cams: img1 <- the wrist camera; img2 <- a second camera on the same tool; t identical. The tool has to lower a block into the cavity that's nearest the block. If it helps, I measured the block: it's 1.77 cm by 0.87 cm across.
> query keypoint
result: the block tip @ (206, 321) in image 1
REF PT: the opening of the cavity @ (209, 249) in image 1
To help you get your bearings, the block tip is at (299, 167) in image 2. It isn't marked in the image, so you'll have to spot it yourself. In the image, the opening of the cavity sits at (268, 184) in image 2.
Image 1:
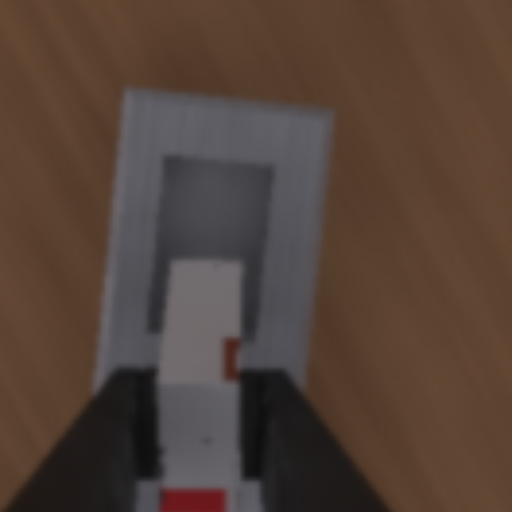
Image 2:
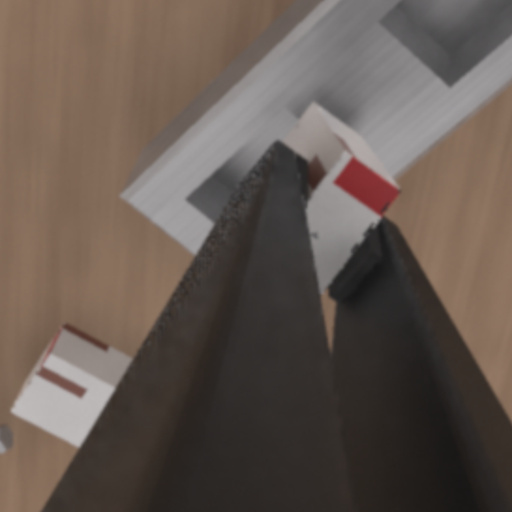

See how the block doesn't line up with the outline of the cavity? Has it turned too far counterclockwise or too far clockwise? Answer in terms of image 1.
counterclockwise

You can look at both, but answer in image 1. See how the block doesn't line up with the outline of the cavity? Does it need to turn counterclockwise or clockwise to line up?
clockwise

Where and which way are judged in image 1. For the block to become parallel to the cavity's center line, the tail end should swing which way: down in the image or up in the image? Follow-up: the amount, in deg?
up, 22°

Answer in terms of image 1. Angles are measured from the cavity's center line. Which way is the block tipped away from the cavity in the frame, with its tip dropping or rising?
rising

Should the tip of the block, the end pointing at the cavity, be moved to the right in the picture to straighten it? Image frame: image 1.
No

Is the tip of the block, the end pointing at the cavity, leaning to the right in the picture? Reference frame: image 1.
Yes

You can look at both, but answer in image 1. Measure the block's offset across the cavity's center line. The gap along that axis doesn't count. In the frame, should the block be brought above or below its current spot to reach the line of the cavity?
Above
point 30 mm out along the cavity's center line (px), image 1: (209, 275)
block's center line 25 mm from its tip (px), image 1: (199, 433)
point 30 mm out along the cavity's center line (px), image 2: (233, 309)
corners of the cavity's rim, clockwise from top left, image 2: (184, 199), (284, 107), (355, 168), (253, 255)
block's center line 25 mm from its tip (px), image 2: (325, 220)
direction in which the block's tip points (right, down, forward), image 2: [-0.14, -0.20, 0.97]
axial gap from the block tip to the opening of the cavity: 5.4 mm
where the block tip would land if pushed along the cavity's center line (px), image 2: (304, 148)
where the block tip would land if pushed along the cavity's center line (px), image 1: (206, 315)

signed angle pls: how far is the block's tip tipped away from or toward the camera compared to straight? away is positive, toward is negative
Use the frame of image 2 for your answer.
+19°

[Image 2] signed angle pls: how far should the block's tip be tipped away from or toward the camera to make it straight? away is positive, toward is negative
-19°
